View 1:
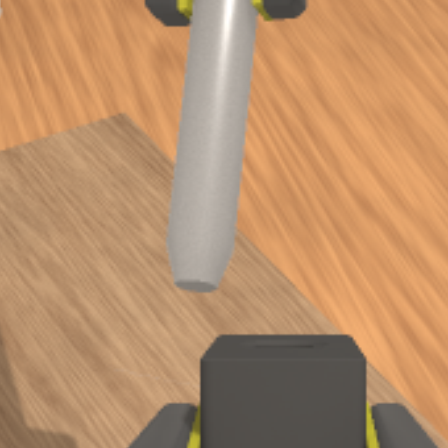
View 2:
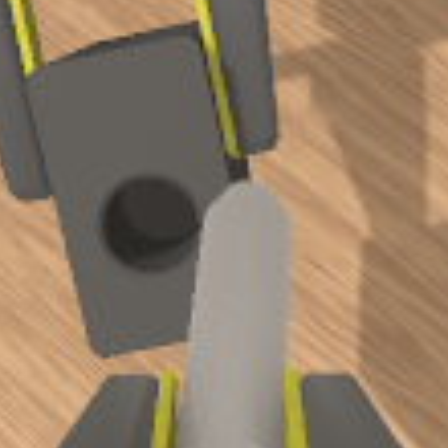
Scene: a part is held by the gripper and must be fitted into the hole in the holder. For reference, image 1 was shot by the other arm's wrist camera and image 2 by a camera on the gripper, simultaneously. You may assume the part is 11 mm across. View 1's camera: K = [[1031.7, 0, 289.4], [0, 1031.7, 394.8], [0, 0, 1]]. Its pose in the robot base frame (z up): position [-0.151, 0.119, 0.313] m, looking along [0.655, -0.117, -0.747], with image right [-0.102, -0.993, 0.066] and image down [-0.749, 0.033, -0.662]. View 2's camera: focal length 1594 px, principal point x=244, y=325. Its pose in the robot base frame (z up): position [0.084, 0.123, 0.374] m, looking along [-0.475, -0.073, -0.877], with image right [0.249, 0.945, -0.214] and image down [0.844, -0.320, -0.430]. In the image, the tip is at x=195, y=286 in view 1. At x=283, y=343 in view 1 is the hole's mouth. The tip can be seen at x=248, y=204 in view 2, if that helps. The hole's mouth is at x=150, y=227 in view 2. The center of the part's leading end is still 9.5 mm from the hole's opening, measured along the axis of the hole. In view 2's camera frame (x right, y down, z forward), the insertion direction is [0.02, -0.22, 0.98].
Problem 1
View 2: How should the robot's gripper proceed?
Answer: Tilt the part's rear end 18.6 degrees toward the top of the picture, pivoting on its tip. Move the part 13.6 mm left and 4.5 mm toward the bottom of the picture. Then guide it straight in.
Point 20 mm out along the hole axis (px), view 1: x=283, y=220
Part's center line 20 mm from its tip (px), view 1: x=208, y=169
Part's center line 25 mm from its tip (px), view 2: x=241, y=302
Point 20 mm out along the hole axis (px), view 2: x=138, y=252
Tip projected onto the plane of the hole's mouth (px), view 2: x=249, y=194
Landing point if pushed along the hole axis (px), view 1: x=196, y=344
